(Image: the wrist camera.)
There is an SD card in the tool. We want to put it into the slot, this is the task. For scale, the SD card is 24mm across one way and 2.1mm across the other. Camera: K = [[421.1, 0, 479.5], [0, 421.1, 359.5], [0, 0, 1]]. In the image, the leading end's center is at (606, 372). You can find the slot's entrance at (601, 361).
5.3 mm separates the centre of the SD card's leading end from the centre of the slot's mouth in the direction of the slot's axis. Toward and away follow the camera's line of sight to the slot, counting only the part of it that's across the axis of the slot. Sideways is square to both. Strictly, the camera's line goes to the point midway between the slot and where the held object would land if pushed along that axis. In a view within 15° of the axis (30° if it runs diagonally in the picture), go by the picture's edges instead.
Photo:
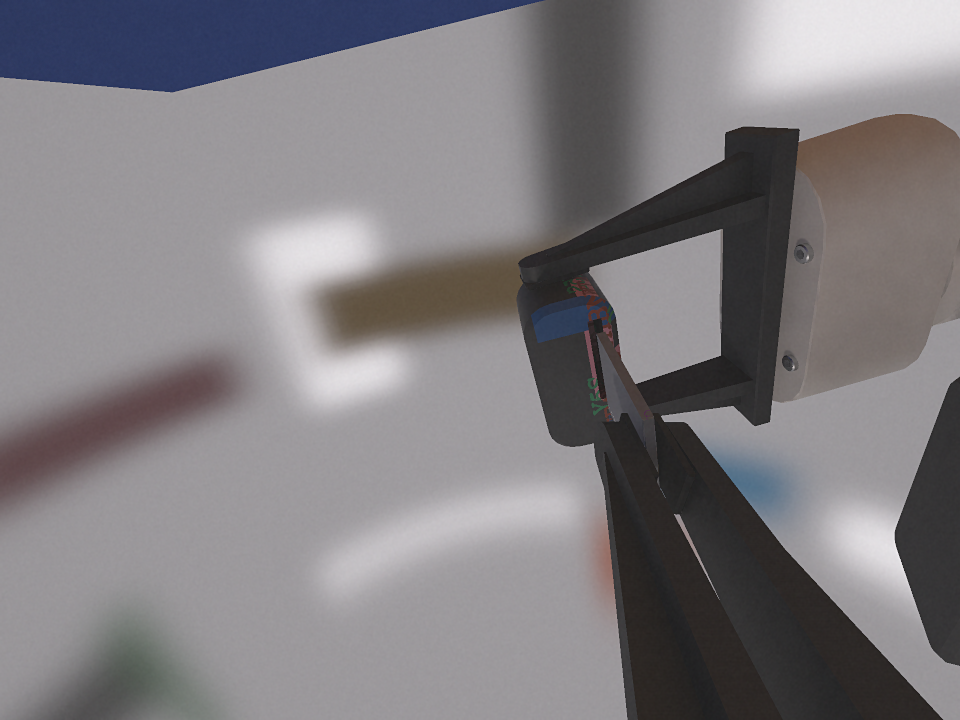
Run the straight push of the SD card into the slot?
Yes. It's lined up and straight, so slide it straight in.

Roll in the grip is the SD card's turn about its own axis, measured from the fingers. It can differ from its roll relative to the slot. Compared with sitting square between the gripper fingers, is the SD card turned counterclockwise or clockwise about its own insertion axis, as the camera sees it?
Counterclockwise

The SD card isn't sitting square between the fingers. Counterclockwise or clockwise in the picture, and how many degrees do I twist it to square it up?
Clockwise, 17°

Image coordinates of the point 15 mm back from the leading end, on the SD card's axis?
(625, 409)

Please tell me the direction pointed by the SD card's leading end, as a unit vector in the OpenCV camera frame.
[-0.02, -0.53, 0.85]

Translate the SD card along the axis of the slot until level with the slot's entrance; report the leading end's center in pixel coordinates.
(601, 361)

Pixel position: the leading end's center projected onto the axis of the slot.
(606, 372)

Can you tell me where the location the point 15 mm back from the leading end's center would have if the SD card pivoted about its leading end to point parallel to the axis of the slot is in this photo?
(624, 409)
